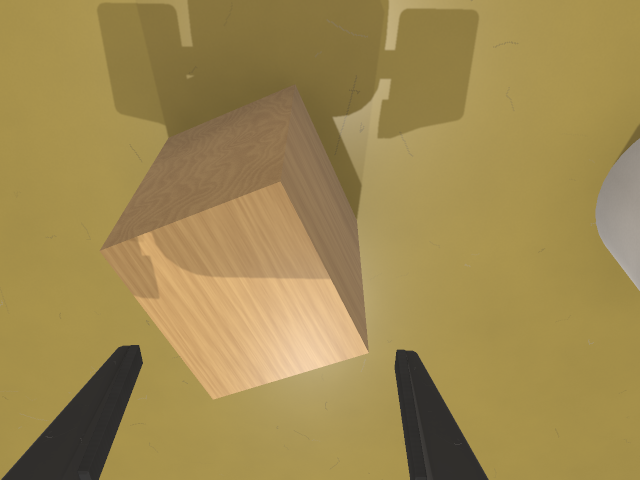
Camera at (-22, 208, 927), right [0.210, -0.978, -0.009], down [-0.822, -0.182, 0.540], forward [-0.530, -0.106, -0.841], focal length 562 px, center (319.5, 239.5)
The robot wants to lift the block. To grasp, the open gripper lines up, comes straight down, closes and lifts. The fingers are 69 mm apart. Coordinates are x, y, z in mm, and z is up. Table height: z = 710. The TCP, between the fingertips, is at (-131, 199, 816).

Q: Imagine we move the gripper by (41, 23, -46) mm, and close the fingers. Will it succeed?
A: No.

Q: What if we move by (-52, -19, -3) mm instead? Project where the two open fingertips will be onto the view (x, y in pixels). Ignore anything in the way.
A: (195, 468) and (405, 472)

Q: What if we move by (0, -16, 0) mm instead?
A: (199, 362) and (450, 367)

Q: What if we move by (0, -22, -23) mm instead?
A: (234, 312) and (456, 316)

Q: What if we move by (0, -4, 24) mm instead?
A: (131, 429) and (423, 434)
